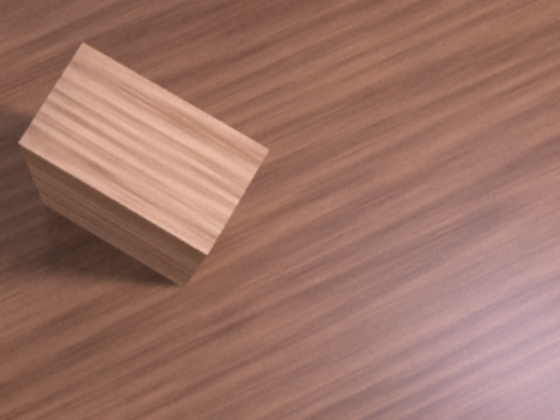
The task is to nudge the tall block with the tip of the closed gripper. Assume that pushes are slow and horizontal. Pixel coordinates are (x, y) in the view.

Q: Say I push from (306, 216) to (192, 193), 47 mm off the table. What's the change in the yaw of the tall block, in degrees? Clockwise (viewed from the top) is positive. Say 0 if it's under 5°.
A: 0
